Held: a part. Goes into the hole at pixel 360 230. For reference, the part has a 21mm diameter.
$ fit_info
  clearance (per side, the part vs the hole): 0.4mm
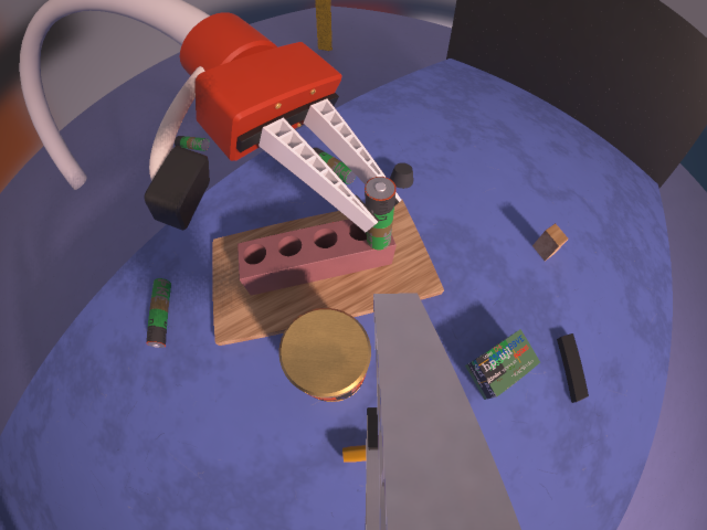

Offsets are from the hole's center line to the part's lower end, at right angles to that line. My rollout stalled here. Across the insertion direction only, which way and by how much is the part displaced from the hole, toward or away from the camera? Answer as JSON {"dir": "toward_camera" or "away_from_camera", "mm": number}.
{"dir": "toward_camera", "mm": 10.4}
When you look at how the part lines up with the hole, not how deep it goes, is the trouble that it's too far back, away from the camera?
No
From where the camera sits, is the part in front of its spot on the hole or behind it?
in front
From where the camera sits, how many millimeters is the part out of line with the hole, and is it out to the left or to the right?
16.5 mm, to the right
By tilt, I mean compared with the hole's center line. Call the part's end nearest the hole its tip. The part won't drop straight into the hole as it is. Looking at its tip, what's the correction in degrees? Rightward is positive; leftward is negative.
-3.2°
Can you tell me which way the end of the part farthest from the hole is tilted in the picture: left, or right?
Left
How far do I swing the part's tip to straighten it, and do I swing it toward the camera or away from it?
6.4°, toward the camera
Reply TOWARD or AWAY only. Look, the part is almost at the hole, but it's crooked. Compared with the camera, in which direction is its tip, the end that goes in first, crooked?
AWAY
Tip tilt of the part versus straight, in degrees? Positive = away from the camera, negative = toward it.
+6.4°
